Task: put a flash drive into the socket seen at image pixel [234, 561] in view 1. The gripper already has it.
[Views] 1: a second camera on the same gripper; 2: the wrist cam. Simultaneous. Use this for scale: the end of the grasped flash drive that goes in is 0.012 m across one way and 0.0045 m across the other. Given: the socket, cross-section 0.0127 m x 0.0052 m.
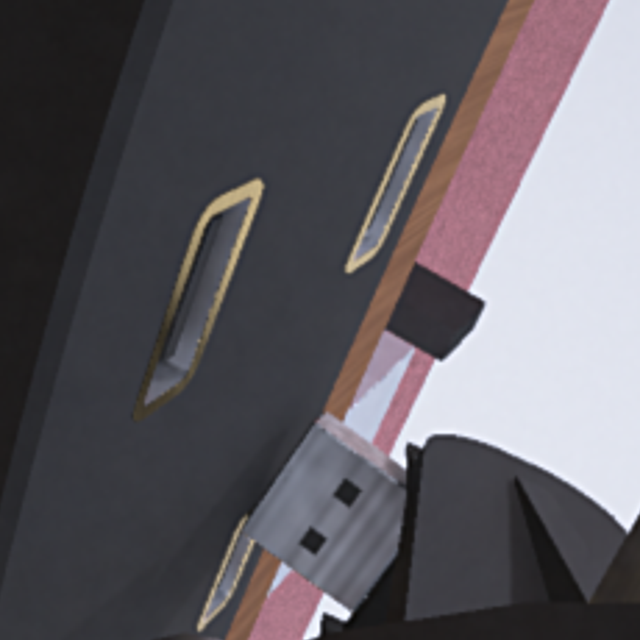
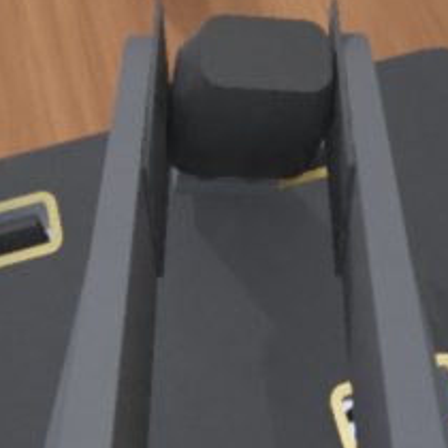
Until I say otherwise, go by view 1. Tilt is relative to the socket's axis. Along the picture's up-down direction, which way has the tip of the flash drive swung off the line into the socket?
Upward
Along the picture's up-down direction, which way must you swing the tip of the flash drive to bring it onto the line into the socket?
Downward
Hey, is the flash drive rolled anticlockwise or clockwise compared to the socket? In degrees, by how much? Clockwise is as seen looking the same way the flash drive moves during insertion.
clockwise, 16°
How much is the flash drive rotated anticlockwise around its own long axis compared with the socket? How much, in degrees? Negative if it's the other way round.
-16
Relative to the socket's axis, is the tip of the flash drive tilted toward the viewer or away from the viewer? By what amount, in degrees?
toward, 7°
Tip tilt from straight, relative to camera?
7° toward the camera.
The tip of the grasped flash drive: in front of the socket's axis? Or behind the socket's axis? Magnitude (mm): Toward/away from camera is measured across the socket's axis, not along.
in front, 8 mm
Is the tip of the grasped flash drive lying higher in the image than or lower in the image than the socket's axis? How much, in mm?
higher, 9 mm
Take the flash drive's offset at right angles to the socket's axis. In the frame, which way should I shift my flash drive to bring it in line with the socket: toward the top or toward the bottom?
bottom
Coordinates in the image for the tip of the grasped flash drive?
x=281, y=470
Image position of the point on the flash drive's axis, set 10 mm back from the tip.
x=377, y=539
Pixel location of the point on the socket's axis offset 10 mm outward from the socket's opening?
x=327, y=618
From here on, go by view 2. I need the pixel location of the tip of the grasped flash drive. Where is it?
x=223, y=178
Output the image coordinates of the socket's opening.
x=315, y=148
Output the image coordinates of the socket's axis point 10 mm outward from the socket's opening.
x=323, y=119
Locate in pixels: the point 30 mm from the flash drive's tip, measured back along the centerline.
x=265, y=53
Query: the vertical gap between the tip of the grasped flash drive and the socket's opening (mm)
1 mm
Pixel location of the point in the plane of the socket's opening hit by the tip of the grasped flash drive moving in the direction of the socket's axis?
x=223, y=181
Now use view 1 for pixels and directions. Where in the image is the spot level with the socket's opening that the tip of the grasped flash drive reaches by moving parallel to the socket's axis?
x=271, y=464
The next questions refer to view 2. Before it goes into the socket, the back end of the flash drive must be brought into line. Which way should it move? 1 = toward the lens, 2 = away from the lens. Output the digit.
1
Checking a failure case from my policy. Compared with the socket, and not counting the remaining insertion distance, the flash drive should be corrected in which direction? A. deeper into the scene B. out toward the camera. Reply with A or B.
A
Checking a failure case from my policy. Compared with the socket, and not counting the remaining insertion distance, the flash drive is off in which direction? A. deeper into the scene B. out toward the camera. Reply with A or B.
B
